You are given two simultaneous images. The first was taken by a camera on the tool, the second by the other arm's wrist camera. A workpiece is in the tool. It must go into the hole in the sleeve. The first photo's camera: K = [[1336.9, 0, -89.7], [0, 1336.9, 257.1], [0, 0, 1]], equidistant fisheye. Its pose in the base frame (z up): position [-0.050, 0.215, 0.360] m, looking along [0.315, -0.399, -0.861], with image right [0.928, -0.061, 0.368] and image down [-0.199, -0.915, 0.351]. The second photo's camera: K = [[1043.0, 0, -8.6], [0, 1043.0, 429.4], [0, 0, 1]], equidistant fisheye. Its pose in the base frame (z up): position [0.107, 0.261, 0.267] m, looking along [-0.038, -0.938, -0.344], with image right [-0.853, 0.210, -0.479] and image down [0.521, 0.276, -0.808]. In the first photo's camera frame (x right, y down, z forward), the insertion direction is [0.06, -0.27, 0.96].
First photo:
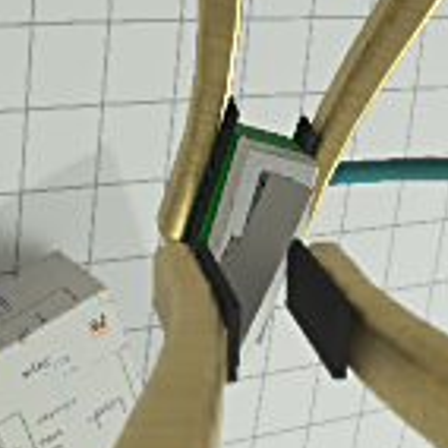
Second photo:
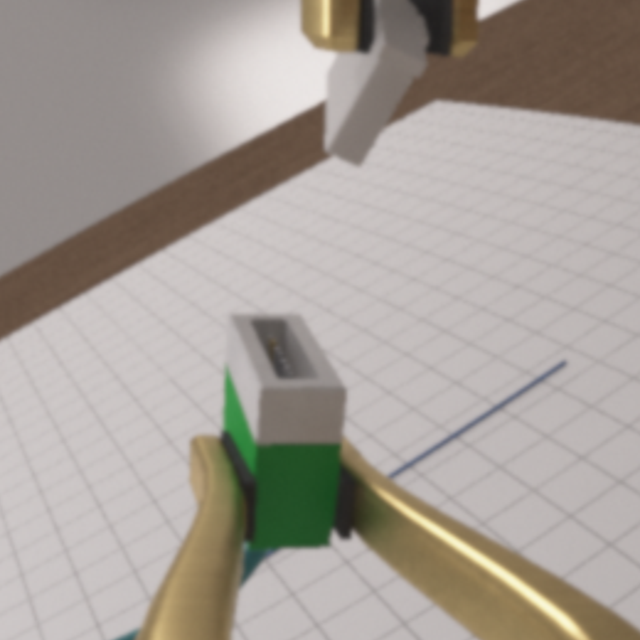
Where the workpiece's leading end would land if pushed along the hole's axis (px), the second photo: (329, 348)
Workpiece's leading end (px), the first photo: (254, 299)
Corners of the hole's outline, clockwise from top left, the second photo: (248, 319), (286, 319), (321, 379), (277, 379)
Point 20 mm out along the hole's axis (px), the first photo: (282, 287)
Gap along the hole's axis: 32.2 mm
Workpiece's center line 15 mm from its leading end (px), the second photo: (393, 25)
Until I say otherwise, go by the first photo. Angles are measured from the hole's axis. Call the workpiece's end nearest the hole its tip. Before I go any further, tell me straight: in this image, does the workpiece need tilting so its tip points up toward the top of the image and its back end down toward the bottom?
Yes
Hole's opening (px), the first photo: (256, 248)
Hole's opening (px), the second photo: (282, 347)
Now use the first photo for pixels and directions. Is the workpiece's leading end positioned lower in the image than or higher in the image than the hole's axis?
Higher
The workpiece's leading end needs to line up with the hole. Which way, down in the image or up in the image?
Down
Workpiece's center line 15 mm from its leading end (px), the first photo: (250, 276)
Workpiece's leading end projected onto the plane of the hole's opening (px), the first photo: (215, 234)
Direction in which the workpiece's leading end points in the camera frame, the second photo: [-0.26, 0.61, 0.75]
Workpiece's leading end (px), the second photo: (342, 118)
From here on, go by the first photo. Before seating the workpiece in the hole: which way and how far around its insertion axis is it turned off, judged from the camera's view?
clockwise 10°
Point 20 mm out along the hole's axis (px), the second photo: (289, 206)
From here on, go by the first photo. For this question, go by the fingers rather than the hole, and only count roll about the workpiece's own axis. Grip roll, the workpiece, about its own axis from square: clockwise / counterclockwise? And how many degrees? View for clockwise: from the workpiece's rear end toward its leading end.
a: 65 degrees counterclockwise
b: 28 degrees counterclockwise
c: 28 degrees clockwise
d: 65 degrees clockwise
c
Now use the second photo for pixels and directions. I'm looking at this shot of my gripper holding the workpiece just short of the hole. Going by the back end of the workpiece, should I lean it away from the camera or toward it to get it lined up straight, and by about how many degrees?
Away from the camera, 20°
